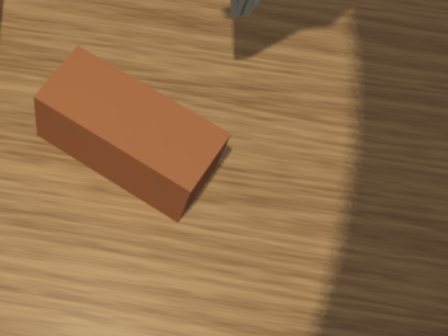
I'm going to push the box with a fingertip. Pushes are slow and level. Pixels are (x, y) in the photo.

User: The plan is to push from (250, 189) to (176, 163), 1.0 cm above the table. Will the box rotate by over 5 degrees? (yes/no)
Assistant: no
